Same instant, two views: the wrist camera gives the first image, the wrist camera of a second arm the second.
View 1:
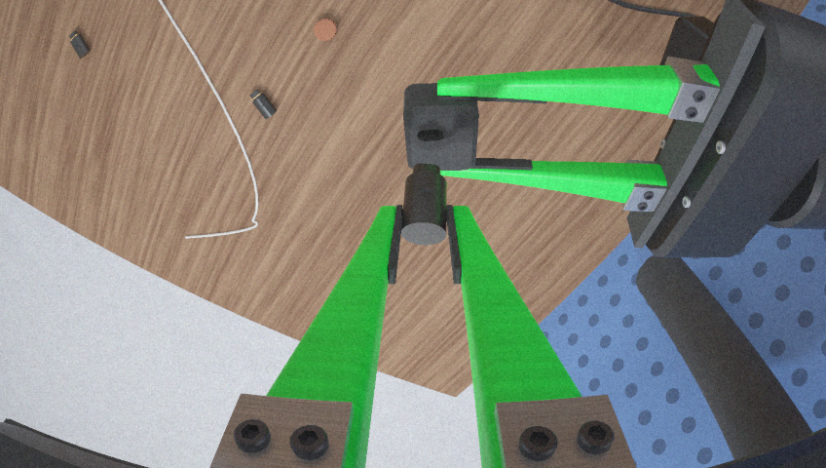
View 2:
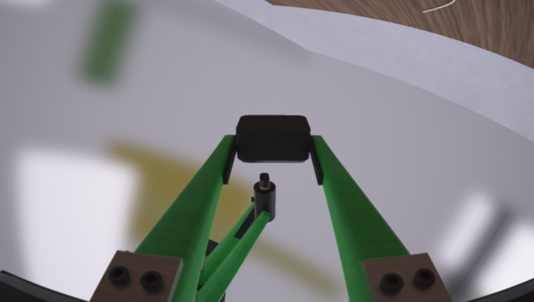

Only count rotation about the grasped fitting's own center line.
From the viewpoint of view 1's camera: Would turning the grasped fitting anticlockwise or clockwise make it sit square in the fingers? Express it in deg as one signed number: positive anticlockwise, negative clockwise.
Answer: 4

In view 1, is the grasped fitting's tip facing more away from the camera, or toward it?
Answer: Away

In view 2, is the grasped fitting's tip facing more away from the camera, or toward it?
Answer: Toward
